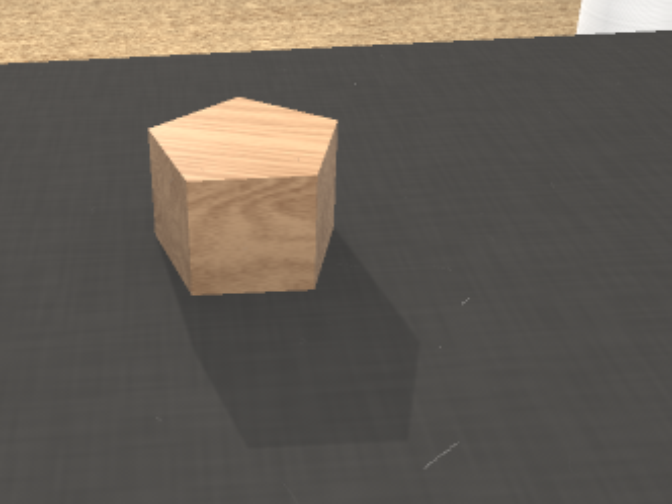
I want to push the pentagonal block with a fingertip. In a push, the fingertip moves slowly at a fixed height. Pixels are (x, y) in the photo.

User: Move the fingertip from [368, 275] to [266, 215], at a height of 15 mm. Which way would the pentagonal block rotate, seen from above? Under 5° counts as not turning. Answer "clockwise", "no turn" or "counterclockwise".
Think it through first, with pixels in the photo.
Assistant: In the photo, it goes mostly left.
The center of mass is at [246, 194]. Projected to the push's height, it's at [246, 205].
The push's line passes through the center of mass.
Pushing left, through the center of mass, slides it with almost no turn.
Answer: no turn
